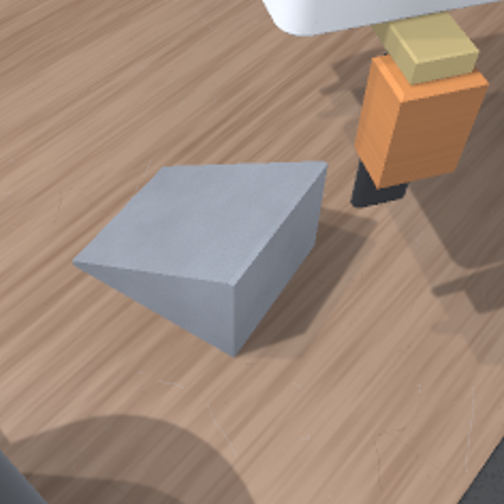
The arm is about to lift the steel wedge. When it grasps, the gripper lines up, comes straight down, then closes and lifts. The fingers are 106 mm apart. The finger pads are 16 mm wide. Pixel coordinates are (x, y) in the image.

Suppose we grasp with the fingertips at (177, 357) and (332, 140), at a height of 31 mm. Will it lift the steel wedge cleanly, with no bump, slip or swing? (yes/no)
yes
